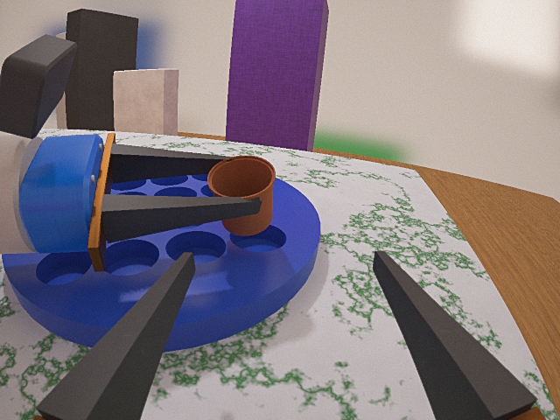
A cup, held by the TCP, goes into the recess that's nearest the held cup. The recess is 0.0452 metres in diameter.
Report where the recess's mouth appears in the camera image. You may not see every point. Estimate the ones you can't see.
[258, 236]
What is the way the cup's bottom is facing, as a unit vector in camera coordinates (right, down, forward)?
[0.01, 0.71, 0.70]
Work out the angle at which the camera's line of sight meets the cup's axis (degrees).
44
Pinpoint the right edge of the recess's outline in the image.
[286, 237]
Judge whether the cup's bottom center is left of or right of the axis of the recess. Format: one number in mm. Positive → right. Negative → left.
-9.5
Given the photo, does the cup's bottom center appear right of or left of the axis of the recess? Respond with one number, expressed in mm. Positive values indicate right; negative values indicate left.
-9.5
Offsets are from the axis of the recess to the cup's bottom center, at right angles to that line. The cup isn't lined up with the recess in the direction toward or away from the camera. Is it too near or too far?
Too near
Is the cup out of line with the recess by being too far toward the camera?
Yes
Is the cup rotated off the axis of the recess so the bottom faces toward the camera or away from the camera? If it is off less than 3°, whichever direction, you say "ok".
Away
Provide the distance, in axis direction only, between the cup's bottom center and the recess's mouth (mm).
18.3
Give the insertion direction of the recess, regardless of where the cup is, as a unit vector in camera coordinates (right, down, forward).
[-0.10, 0.91, 0.41]
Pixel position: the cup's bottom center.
[246, 216]
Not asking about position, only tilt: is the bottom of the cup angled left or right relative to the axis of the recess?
Right
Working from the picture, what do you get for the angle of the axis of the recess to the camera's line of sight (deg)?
59
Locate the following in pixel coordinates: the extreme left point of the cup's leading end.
[221, 216]
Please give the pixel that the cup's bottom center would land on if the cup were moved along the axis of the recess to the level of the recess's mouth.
[245, 237]
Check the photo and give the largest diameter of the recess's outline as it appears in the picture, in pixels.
57
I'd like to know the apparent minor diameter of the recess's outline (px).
29
